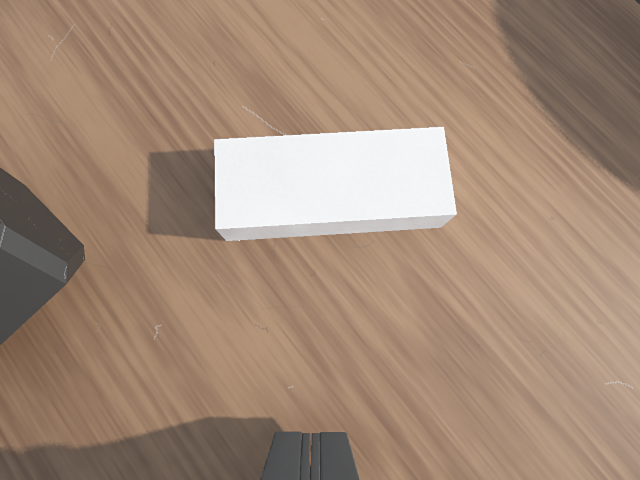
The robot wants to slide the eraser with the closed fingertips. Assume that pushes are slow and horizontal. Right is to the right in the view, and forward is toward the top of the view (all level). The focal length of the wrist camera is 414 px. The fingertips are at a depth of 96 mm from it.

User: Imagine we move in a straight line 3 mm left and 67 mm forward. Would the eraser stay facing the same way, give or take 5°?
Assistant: No

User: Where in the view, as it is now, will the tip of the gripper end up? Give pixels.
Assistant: (301, 186)

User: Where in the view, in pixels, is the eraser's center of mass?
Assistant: (332, 185)

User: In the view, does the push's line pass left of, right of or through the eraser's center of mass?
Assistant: Left of it
